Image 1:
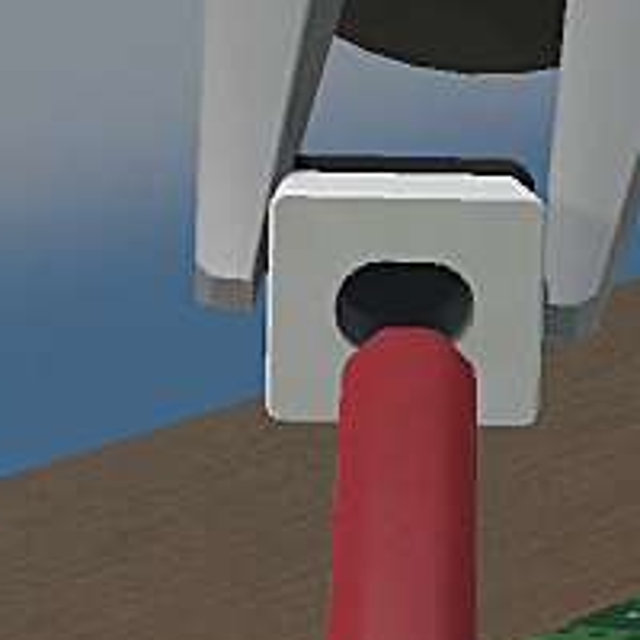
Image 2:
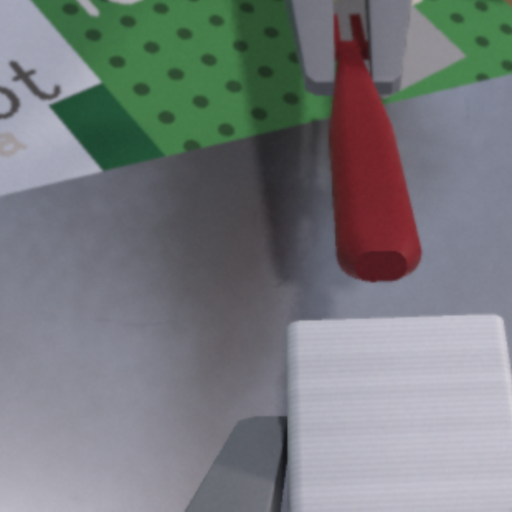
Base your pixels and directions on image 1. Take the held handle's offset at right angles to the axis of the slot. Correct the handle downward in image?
No
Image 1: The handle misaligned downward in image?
Yes
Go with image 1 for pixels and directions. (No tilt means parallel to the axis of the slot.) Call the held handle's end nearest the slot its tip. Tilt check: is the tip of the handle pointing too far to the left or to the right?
right
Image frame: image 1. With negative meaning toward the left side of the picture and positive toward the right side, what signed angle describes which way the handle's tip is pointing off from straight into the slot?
+2°
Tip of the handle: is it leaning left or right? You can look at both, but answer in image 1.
Right.
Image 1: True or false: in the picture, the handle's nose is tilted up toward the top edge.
True
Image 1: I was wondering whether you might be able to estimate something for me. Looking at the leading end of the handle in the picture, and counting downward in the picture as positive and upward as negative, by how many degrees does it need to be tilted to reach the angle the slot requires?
+33°
